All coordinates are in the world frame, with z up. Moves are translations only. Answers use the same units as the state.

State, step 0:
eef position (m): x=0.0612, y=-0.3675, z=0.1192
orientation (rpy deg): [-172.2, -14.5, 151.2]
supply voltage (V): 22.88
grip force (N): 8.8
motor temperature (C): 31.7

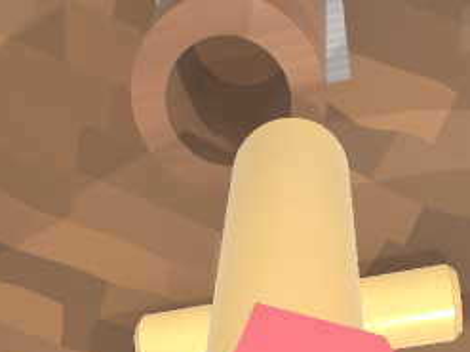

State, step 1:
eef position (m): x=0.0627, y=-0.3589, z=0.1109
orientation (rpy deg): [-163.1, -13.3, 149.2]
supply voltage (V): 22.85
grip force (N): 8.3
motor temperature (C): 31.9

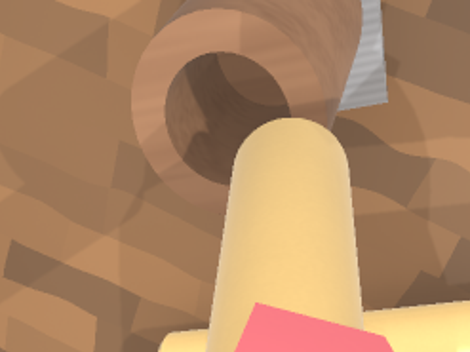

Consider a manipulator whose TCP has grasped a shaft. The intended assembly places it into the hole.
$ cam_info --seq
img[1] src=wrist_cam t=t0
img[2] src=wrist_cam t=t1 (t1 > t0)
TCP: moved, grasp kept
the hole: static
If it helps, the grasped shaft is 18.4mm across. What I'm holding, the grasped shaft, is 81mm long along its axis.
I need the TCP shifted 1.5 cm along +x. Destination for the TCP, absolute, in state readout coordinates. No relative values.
x=0.0777, y=-0.3589, z=0.1109

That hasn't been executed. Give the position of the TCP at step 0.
x=0.0612, y=-0.3675, z=0.1192
